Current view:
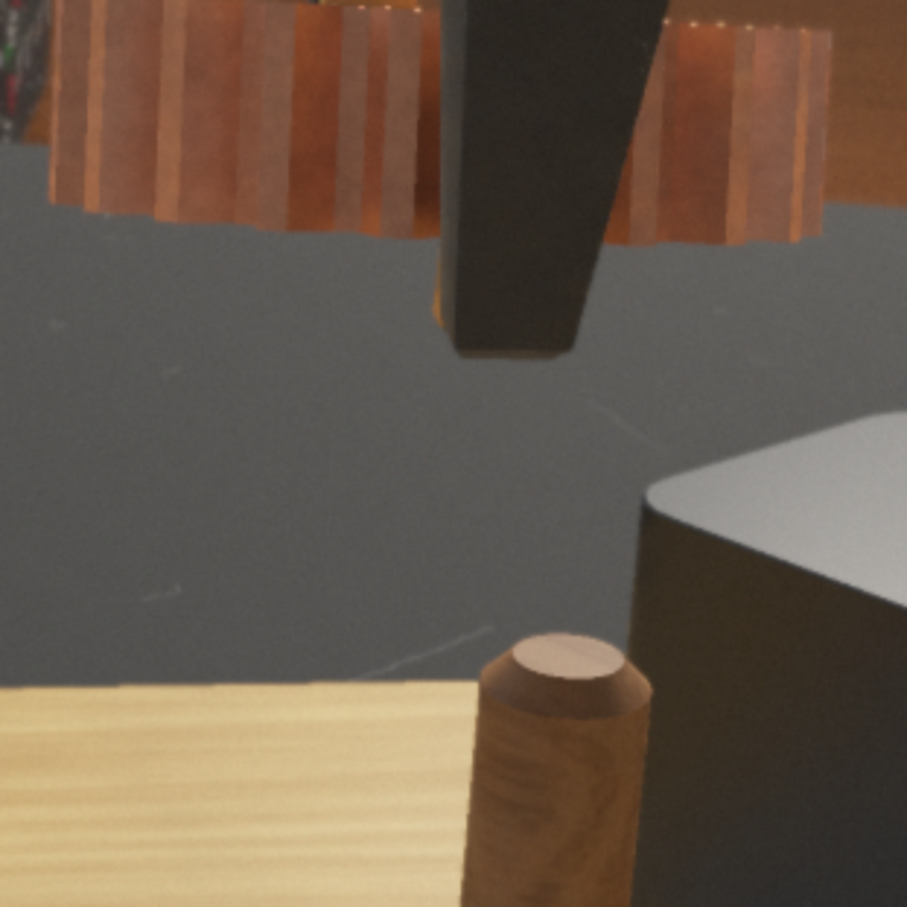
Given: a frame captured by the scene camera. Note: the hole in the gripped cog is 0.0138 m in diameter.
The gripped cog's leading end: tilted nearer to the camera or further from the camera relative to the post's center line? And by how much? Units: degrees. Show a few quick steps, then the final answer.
If it were straight, the gripped cog would be seen about 75° from end-on
It's seen about 86° from end-on
Its top leans 86 - 75 = 11° further from the camera, so its leading end points nearer to the camera
Answer: 11° nearer
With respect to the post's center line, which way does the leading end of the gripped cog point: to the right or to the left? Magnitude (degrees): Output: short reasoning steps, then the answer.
Leading end at (438, 214)
10 mm back along its center line: (446, 52)
If it were straight, that would be at (451, 56)
The difference has a component of 6.8 px to the left
At about 16.38 px/mm, that's 6.8 / 16.38 = 0.4 mm
Its top leans asin(0.4 / 10) = 2° that way, so its leading end points to the right
Answer: 2° right
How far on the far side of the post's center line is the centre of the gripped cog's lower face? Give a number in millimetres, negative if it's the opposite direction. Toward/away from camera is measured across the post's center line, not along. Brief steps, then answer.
Leading end at (438, 214), post at (568, 655)
Gap along the axis ≈ 29.4 mm
Pushed straight on, it lands at (402, 655)
Its miss has a component of 12.8 px nearer to the camera
Scale that way ≈ 5.98 px/mm
Offset = 12.8 / 5.98 = 2.1 mm
Answer: -2.1
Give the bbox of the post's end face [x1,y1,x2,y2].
[513, 634, 623, 678]
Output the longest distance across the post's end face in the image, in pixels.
111
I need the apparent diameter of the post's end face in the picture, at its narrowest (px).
43
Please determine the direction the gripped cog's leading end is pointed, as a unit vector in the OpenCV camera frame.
[-0.05, 1.00, 0.06]
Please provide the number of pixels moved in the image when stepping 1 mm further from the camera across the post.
5.9
